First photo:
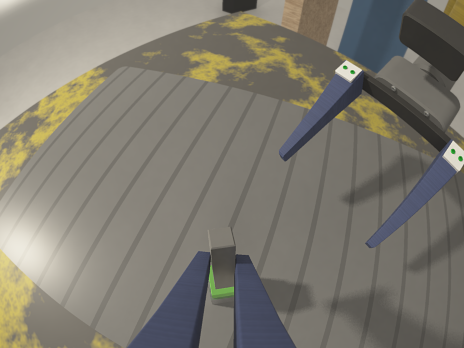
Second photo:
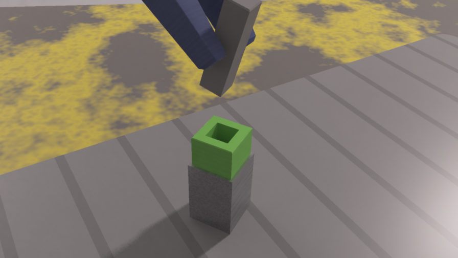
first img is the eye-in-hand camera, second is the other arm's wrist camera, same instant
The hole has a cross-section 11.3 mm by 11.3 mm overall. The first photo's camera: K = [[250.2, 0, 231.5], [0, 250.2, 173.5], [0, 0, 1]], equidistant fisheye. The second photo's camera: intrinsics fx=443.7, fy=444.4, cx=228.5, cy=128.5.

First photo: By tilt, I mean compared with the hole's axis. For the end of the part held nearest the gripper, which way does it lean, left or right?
left
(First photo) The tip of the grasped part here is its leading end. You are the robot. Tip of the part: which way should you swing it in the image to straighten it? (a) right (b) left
b
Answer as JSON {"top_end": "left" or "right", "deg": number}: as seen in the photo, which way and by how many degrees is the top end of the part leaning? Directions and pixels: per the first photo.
{"top_end": "left", "deg": 2}
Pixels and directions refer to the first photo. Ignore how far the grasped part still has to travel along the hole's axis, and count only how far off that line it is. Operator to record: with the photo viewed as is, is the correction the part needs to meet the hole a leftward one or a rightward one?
Rightward
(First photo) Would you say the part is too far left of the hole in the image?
Yes
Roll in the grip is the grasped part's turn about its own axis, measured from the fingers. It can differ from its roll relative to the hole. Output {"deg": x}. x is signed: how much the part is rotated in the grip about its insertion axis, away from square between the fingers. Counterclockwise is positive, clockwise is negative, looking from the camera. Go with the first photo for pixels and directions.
{"deg": 13}
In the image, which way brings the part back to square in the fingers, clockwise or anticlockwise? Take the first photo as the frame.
clockwise
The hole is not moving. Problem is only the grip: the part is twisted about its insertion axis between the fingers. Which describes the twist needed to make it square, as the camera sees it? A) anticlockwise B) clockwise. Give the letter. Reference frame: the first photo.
B
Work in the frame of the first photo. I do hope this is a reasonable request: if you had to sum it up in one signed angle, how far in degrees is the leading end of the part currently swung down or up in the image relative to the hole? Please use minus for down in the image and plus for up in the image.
-15°
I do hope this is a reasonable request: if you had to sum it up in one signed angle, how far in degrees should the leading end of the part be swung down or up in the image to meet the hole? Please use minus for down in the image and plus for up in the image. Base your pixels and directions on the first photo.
+15°
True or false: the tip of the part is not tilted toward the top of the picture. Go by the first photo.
True
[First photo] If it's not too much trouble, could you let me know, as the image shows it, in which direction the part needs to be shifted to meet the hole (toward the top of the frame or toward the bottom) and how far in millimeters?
Toward the top of the frame, 5.2 mm
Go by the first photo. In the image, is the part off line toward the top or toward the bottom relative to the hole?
Toward the bottom
